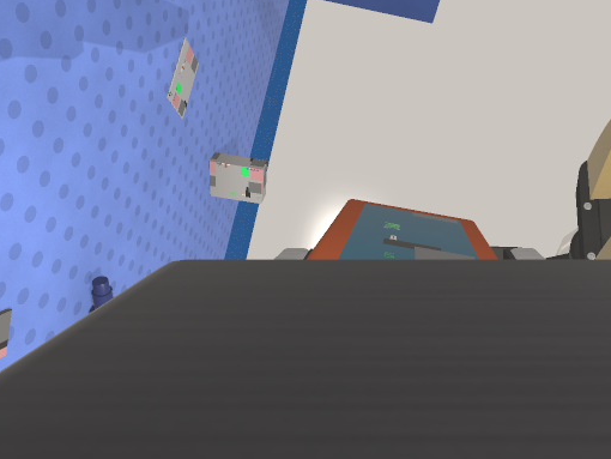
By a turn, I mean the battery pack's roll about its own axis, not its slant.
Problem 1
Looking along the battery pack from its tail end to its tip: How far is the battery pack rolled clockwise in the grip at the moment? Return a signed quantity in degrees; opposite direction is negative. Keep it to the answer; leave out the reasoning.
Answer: +10.4
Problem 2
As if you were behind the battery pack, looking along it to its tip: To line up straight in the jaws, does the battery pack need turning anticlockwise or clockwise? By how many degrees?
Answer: anticlockwise, 10.4°
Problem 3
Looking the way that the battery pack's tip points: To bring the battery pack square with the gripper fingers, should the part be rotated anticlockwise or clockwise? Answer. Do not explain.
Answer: anticlockwise
